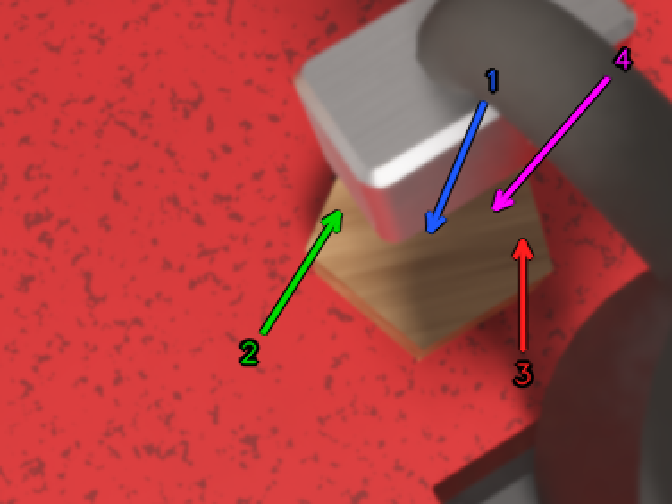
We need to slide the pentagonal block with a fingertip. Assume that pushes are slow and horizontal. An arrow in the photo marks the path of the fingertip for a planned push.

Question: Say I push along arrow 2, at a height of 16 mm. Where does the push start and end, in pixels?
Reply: From (263, 332) to (338, 214)

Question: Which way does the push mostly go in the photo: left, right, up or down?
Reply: up

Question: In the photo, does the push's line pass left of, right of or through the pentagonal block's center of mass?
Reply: Left of it

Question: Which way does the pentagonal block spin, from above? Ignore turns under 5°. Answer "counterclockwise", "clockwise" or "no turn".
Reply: clockwise
